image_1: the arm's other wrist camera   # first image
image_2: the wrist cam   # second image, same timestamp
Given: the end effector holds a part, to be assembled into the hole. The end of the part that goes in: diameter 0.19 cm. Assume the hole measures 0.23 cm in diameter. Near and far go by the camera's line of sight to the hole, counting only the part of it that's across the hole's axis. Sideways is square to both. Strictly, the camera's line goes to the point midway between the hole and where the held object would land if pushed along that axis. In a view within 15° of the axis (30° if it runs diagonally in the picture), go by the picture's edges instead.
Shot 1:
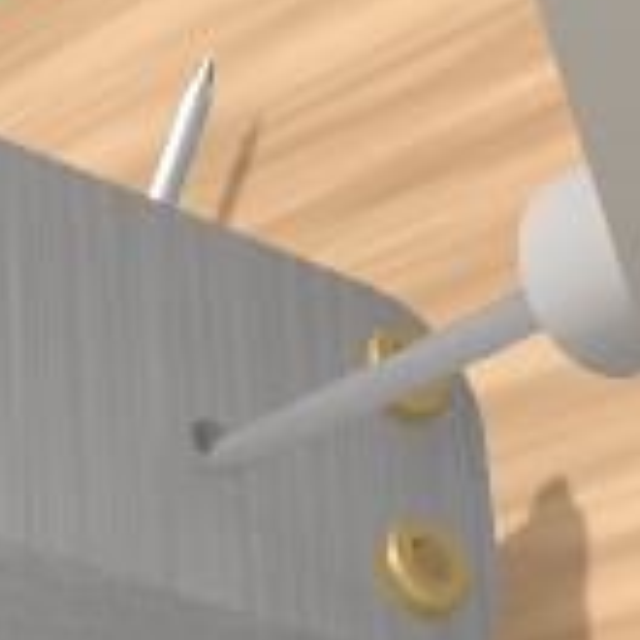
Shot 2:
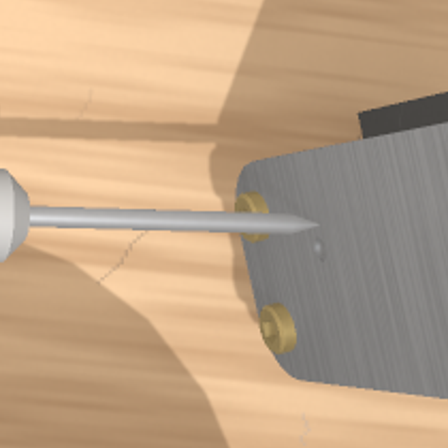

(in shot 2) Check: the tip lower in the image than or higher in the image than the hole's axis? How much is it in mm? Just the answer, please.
Higher, 2.3 mm
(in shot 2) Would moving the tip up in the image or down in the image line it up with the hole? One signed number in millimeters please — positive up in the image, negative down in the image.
-2.3
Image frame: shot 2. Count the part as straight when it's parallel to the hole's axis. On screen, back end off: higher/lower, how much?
Higher, 14°
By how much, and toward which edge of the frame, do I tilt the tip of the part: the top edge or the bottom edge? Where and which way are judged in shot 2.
14° toward the top edge
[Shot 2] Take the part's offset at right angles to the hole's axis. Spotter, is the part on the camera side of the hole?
Yes
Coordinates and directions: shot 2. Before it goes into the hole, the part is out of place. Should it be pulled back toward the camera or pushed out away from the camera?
Pushed out
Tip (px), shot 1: (197, 472)
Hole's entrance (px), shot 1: (211, 439)
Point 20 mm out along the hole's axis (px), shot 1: (458, 215)
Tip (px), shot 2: (318, 224)
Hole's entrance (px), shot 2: (320, 249)
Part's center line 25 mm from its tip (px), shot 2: (57, 217)
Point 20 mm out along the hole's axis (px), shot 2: (120, 296)
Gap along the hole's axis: 0.2 mm
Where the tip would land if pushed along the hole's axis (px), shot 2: (320, 224)
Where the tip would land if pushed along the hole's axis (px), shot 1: (195, 474)
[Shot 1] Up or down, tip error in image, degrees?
Up 9°
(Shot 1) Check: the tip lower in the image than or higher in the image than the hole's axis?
Lower
